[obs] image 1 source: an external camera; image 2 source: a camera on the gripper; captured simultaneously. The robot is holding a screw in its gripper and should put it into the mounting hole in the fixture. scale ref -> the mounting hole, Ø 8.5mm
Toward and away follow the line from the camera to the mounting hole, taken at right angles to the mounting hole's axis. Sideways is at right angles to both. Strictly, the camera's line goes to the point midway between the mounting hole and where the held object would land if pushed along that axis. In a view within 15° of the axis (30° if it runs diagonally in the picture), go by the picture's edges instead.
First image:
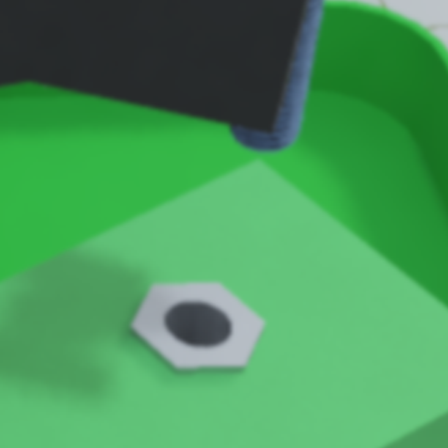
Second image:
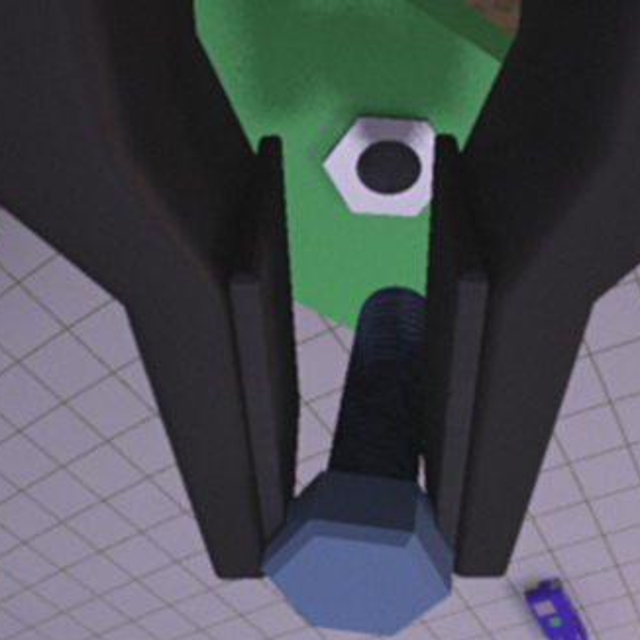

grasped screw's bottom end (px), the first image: (263, 129)
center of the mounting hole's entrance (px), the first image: (198, 324)
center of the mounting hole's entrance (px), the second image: (388, 168)
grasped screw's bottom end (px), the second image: (398, 315)
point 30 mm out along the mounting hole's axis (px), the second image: (397, 289)
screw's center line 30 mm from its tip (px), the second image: (365, 523)
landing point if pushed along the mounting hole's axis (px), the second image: (389, 180)
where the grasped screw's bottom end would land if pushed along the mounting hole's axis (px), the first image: (213, 328)

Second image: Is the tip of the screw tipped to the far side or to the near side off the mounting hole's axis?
far side

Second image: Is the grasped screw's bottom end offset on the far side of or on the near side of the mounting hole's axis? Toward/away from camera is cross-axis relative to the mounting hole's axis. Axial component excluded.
far side

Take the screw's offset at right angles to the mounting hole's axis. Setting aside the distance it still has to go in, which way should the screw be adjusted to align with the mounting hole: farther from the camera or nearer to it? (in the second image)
Nearer
